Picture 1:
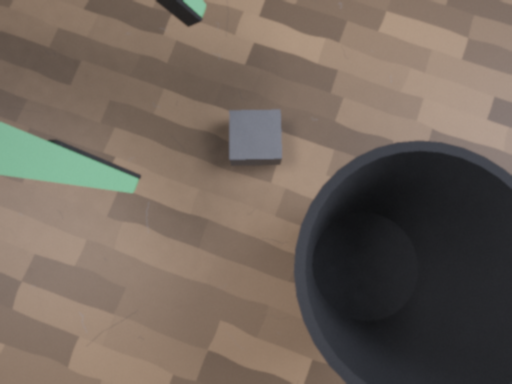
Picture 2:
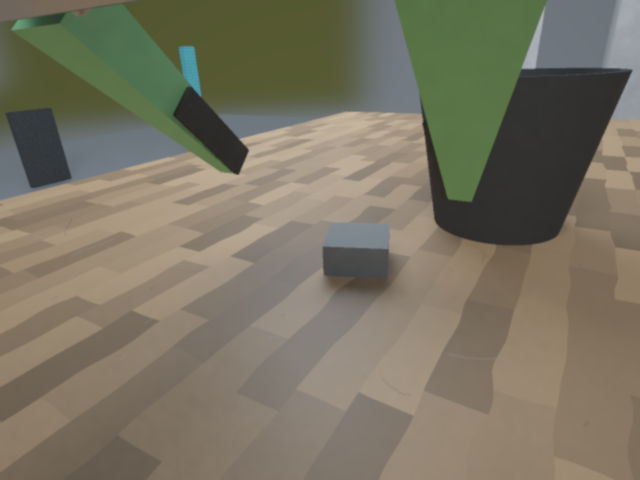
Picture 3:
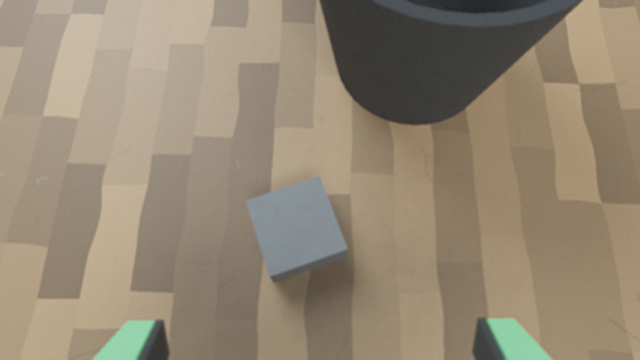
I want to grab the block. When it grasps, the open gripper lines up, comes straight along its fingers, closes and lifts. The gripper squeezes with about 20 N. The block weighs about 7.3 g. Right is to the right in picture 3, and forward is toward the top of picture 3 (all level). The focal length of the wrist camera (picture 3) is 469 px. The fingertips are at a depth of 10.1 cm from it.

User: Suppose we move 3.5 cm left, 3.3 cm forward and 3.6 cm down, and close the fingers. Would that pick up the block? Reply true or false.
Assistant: false
